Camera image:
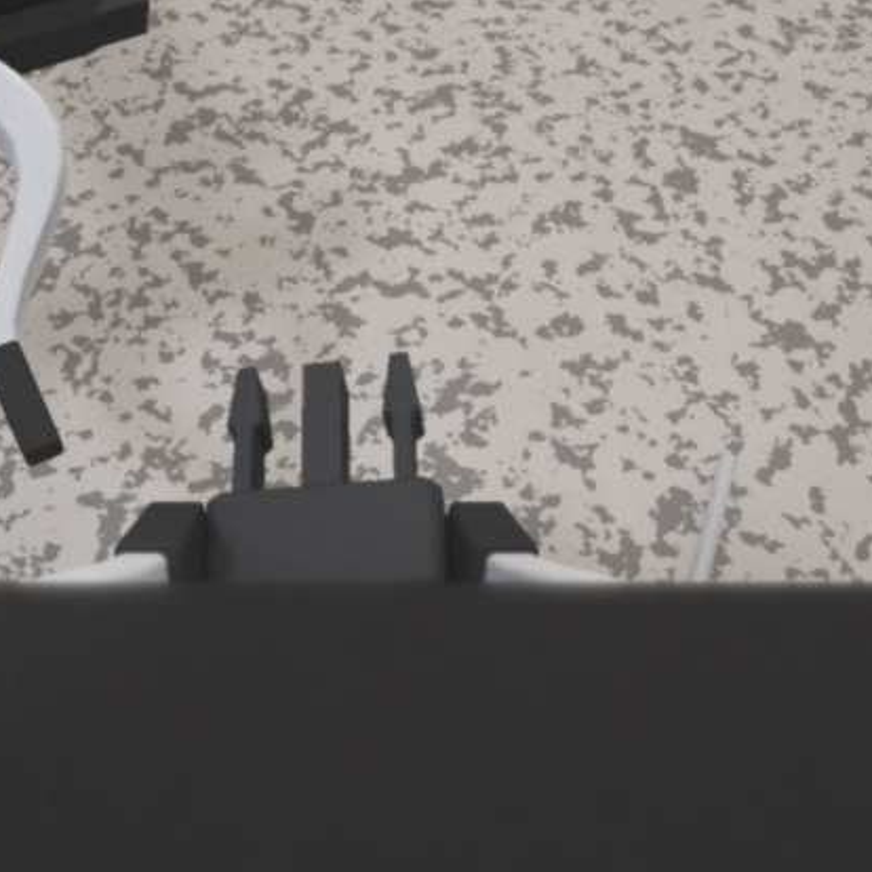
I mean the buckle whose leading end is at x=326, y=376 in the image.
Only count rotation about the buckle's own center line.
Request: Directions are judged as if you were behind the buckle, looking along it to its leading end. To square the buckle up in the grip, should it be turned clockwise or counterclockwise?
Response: Clockwise

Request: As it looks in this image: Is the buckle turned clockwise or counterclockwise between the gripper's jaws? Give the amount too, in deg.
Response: 10° counterclockwise

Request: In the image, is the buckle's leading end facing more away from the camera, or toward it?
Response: Away
